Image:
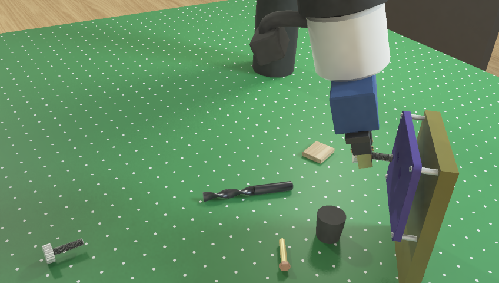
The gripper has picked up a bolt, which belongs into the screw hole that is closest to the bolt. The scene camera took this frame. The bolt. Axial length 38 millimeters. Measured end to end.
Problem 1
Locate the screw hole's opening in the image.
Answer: (397, 158)

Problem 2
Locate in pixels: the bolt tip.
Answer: (392, 158)

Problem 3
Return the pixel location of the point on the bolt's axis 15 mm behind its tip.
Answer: (377, 156)

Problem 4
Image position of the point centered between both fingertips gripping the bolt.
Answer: (365, 159)

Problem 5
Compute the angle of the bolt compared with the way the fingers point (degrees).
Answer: 72 degrees

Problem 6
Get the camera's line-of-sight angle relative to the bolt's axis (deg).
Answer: 78 degrees

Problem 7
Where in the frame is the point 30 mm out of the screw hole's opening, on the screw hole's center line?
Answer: (366, 153)

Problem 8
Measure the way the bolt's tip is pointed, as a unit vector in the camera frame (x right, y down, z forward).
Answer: [0.99, 0.13, -0.08]

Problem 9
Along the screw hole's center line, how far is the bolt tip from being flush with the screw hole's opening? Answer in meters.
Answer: 0.004 m

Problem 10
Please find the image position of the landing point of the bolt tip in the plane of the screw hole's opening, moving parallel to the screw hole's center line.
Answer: (396, 158)

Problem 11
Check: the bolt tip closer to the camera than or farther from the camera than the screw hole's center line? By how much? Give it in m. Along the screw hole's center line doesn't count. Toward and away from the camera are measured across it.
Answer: Can't tell exactly from this view: probably between 0.013 m closer and 0.009 m farther. A closer look or another angle would help.

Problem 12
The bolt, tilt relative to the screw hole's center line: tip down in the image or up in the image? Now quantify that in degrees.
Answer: 0 degrees

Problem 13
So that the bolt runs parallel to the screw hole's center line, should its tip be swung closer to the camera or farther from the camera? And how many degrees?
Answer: Can't tell exactly from this view: probably between 9 degrees closer and 19 degrees farther. A closer look or another angle would help.

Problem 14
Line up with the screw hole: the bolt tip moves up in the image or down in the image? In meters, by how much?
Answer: Up, 0.001 m

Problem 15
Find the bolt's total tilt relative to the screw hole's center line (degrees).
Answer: 2 degrees
